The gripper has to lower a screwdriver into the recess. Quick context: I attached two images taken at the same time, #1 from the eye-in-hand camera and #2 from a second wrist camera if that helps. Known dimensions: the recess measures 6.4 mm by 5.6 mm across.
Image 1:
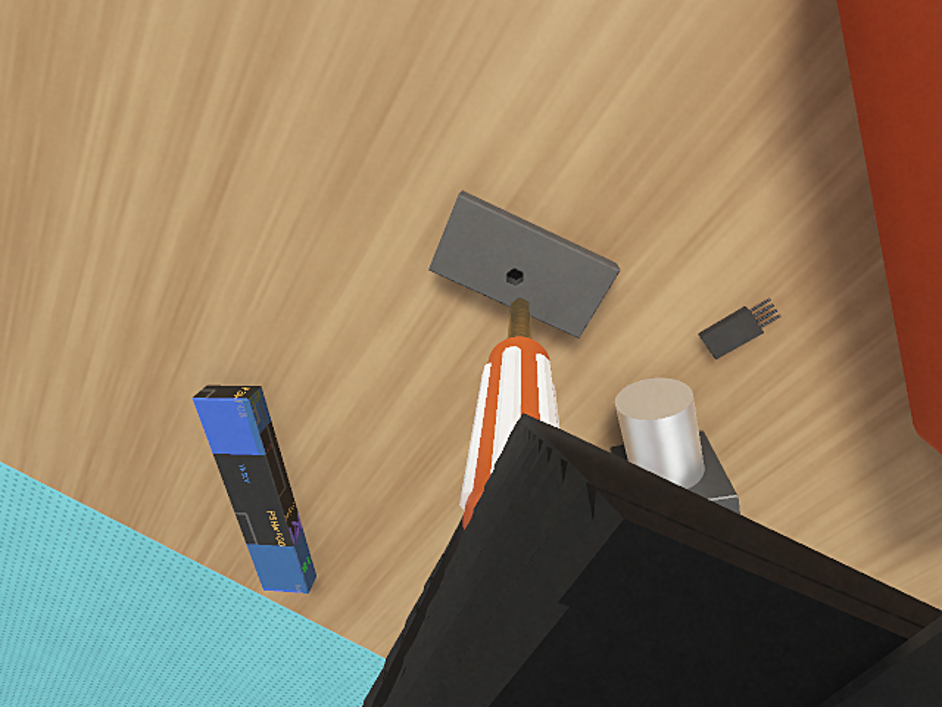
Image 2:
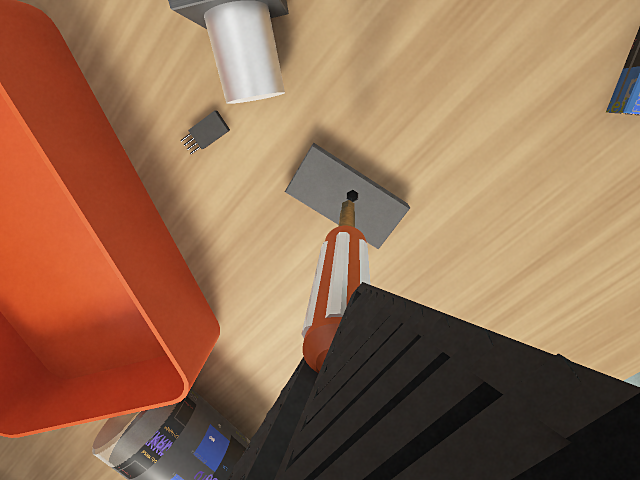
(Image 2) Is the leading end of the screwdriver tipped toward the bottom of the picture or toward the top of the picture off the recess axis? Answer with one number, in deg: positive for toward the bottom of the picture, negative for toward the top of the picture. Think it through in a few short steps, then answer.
Leading end at (348, 206)
50 mm back along its center line: (344, 258)
If it were straight, that would be at (348, 252)
The difference has a component of 5.9 px toward the bottom of the picture
At about 3.01 px/mm, that's 5.9 / 3.01 = 2.0 mm
Its tail end leans asin(2.0 / 50) = 2° that way, so its leading end points toward the top of the picture
Final answer: -2
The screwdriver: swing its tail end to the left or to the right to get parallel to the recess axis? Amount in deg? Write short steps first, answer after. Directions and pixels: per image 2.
Leading end at (348, 206)
50 mm back along its center line: (344, 258)
If it were straight, that would be at (348, 252)
The difference has a component of 4.1 px to the left
At about 3.33 px/mm, that's 4.1 / 3.33 = 1.2 mm
Its tail end leans asin(1.2 / 50) = 1° that way, so its leading end points to the right
Final answer: 1° right
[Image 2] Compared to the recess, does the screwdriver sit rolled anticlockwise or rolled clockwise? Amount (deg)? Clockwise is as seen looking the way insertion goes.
0°
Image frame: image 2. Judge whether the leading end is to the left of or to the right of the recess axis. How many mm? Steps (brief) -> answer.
Leading end at (348, 206), recess at (352, 195)
Gap along the axis ≈ 24.1 mm
Pushed straight in, it lands at (347, 192)
Its miss has a component of 4.6 px to the left
Scale that way ≈ 1.96 px/mm
Offset = 4.6 / 1.96 = 2.3 mm
Final answer: 2.3 mm left
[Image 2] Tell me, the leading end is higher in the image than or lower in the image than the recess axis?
higher
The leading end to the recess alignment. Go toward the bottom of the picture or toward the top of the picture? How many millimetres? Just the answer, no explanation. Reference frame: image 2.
1.6 mm down
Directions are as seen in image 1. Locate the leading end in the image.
(520, 306)
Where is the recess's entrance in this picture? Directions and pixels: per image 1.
(514, 277)
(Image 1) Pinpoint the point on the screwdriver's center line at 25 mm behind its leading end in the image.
(519, 338)
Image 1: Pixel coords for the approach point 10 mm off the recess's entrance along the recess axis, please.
(513, 287)
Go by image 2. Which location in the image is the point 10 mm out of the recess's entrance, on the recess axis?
(352, 201)
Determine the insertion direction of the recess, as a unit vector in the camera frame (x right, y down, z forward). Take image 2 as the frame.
[0.08, -0.38, 0.92]
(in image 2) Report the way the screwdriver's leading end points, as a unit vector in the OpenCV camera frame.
[0.10, -0.41, 0.91]
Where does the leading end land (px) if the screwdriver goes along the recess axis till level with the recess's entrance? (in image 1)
(522, 281)
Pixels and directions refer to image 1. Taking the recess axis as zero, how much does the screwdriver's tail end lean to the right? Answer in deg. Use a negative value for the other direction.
1
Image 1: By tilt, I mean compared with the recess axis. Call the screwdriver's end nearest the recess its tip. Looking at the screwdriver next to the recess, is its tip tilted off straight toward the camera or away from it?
Its tip is tilted off away from the camera.
